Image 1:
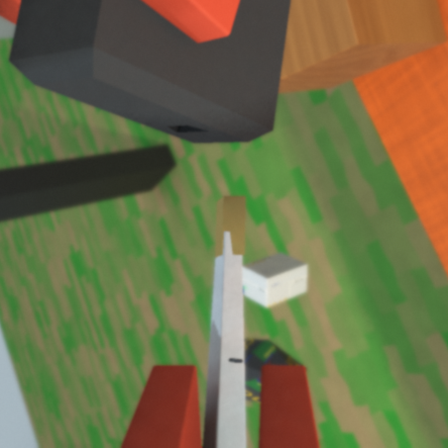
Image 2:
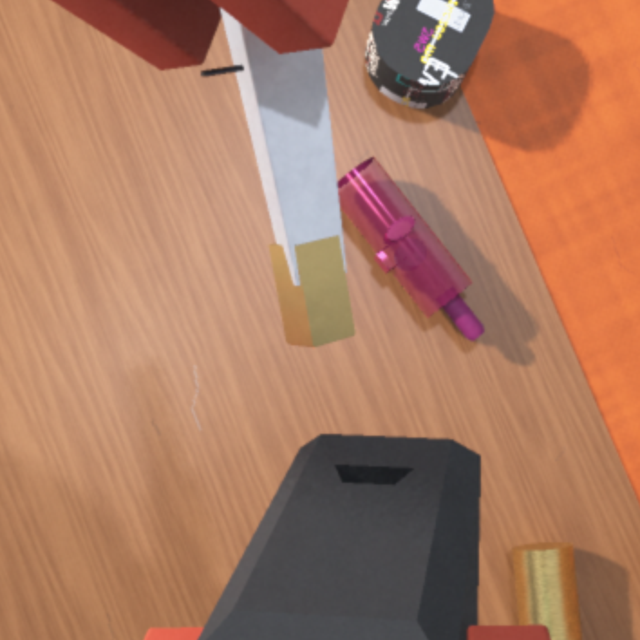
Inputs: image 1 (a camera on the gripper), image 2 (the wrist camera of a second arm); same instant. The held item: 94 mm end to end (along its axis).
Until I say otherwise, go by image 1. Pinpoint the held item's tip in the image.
(230, 199)
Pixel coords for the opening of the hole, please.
(185, 128)
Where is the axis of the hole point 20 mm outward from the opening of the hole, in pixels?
(161, 279)
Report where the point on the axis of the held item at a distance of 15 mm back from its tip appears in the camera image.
(227, 312)
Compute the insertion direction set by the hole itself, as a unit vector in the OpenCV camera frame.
[0.13, -0.98, 0.15]
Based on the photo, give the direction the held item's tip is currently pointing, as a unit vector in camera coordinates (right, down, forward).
[0.00, -0.97, 0.24]
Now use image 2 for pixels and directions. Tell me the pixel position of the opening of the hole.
(371, 474)
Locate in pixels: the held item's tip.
(327, 338)
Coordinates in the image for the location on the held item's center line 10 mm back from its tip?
(304, 210)
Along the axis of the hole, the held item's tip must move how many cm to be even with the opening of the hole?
0.8 cm
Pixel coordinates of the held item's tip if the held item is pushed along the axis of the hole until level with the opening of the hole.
(328, 440)
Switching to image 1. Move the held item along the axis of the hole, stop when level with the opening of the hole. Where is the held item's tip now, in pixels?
(238, 140)
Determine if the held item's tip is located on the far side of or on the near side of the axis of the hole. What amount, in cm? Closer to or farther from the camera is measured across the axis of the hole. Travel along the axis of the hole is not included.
0.2 cm to the far side
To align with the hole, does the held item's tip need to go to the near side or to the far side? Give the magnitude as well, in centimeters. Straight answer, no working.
0.2 cm to the near side
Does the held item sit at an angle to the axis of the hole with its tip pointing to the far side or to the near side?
Far side
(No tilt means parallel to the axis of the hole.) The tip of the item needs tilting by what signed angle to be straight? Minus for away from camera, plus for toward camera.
+6°
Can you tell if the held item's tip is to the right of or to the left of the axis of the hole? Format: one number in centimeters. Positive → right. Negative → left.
0.7
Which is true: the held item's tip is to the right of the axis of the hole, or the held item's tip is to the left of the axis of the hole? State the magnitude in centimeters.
0.7 cm right
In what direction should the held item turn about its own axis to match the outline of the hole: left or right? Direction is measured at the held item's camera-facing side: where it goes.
Right
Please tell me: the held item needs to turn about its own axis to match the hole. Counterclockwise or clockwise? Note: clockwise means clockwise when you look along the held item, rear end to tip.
Clockwise
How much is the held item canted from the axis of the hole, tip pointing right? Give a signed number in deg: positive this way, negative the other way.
-6
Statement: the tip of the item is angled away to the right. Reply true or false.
false
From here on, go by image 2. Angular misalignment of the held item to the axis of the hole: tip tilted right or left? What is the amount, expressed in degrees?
9° right
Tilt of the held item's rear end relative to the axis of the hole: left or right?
Left
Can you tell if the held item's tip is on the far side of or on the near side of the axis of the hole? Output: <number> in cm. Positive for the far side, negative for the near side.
0.7
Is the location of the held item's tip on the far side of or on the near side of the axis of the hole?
Far side
